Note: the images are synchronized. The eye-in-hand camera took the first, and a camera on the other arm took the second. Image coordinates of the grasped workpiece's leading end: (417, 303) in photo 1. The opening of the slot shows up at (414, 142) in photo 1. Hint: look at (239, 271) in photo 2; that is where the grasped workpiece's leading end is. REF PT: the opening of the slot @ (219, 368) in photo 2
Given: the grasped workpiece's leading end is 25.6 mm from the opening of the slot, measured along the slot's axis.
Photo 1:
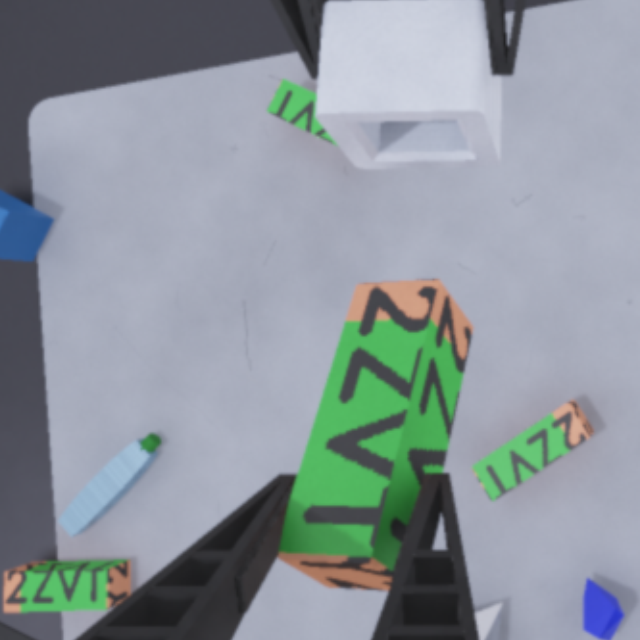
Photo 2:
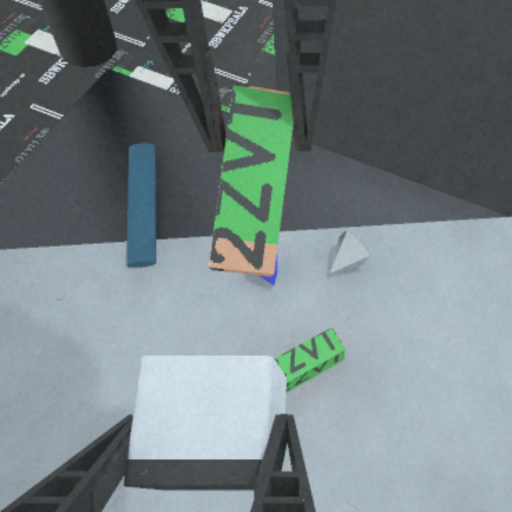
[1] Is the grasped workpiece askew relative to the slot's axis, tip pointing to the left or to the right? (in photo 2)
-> Left
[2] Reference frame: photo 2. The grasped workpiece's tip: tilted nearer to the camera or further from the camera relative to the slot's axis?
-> Further
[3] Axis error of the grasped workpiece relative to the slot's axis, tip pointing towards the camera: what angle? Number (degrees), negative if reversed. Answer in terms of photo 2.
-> -21.5
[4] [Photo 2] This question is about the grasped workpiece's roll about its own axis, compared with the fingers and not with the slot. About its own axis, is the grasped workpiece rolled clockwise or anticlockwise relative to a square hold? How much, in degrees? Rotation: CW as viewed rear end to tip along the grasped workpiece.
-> 15.5° anticlockwise
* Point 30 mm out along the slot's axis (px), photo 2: (232, 241)
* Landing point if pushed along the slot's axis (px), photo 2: (230, 376)
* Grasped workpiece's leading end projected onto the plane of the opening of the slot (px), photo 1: (423, 161)
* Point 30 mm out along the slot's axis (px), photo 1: (406, 319)
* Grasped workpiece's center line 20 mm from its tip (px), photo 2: (250, 192)
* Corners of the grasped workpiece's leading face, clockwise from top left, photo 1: (362, 283), (438, 278), (469, 322), (398, 325)
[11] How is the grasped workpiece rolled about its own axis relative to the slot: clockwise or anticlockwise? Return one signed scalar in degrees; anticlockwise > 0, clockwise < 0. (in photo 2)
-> 15.5
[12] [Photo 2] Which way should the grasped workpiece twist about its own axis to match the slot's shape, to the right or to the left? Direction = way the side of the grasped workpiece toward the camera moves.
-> Left
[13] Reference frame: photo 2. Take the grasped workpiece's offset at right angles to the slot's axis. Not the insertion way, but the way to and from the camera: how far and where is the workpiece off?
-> 9.2 mm too far from the camera
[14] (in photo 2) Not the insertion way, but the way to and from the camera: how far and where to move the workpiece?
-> 9.2 mm closer to the camera
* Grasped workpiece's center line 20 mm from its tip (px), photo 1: (389, 411)
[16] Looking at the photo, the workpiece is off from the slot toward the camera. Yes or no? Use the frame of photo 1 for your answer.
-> No
